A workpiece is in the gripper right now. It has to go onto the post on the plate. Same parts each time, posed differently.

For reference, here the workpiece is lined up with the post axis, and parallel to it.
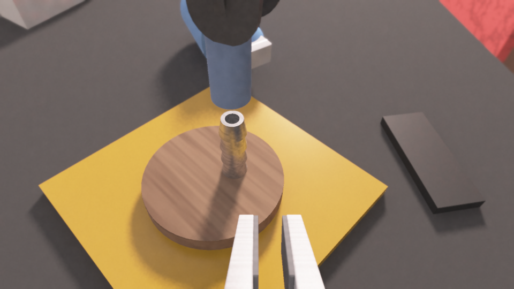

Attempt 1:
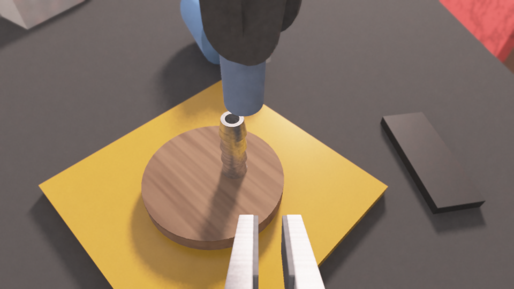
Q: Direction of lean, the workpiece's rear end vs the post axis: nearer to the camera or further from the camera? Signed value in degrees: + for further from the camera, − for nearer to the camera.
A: -9
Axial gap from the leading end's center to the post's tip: 8.5 mm

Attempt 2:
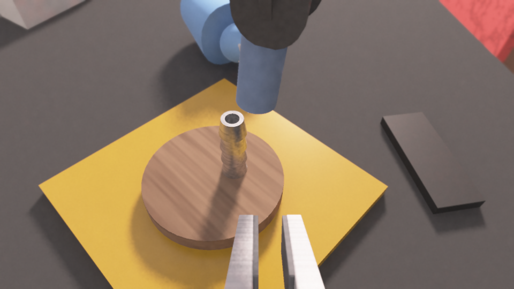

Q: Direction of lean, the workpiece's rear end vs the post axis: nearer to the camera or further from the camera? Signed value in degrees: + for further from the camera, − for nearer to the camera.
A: 2
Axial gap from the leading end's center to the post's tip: 10.6 mm

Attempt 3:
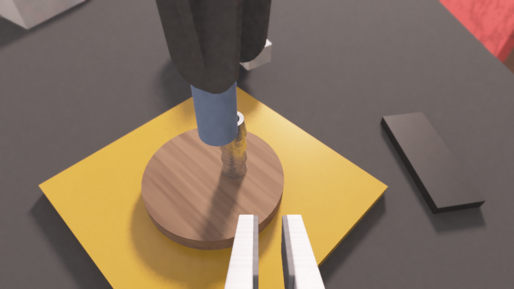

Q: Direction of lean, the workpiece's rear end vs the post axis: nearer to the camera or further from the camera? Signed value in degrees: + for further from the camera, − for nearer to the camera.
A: 0
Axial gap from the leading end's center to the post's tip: 0.1 mm

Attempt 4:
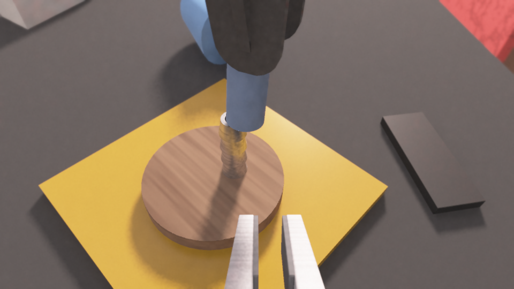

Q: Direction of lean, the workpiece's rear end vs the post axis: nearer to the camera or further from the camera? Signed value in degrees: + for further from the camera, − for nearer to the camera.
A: 6
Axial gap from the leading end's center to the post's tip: 0.9 mm

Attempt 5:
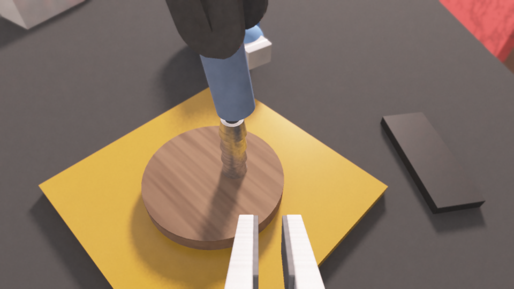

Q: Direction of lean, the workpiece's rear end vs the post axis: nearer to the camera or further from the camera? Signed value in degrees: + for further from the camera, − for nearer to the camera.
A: 3
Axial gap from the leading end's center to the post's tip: 5.8 mm

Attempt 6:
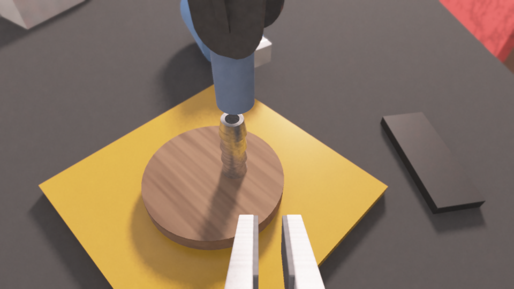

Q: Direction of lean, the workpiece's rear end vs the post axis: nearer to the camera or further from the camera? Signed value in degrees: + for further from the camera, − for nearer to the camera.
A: -2
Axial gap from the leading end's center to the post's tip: 5.5 mm

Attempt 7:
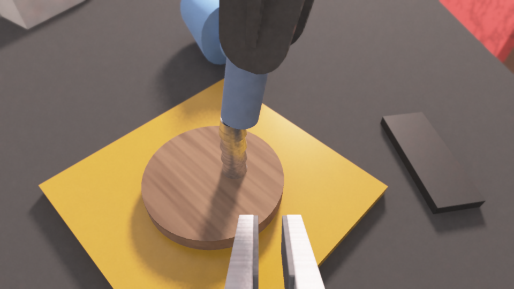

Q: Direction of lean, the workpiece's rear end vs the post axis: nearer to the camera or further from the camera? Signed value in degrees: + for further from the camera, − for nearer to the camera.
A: 1
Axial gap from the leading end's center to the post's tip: 1.3 mm
